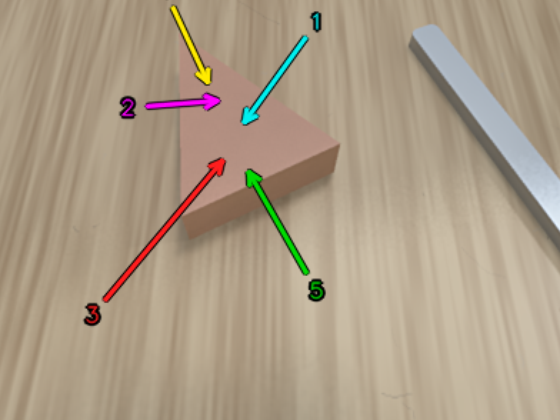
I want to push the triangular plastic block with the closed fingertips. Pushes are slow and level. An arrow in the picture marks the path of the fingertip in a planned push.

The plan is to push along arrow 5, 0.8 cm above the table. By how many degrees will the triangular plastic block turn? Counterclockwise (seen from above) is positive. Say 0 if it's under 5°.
0

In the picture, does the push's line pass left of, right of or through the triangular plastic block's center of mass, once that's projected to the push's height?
Through it
